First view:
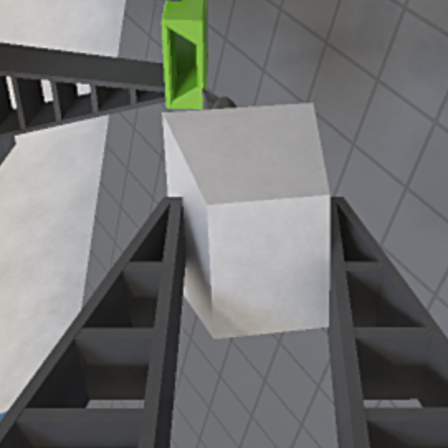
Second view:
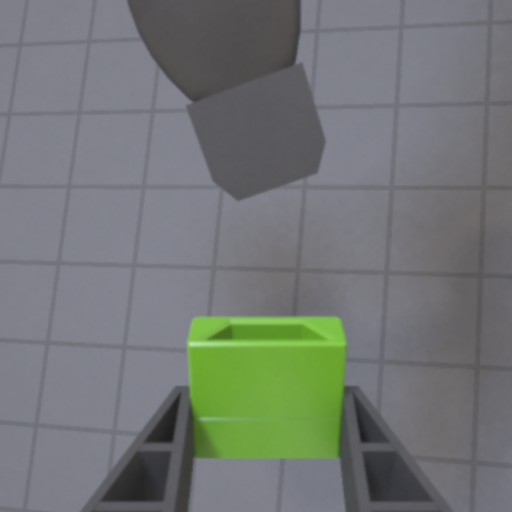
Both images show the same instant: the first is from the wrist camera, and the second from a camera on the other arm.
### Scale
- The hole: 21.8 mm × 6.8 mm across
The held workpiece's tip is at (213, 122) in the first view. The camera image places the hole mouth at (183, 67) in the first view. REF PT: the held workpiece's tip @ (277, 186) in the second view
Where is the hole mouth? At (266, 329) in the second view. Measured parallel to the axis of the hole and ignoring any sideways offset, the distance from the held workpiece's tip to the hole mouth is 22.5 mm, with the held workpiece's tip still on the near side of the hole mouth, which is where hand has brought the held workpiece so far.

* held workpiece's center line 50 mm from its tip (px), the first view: (242, 197)
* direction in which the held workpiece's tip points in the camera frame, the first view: [-0.15, -0.33, 0.93]
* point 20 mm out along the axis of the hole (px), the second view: (266, 215)
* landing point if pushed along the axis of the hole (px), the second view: (276, 308)
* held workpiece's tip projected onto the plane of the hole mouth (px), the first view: (216, 73)

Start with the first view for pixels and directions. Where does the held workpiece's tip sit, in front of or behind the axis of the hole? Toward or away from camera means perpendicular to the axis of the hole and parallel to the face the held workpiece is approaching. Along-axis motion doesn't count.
behind

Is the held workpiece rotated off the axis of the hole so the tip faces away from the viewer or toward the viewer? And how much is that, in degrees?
away, 19.9°

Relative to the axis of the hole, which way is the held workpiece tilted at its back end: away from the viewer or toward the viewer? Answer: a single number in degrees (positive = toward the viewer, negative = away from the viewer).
19.9

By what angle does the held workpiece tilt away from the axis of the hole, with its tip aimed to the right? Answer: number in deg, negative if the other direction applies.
-6.2

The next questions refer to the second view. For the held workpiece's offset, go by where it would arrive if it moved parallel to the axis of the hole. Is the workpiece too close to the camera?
No.

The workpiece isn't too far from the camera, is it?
Yes, it is.
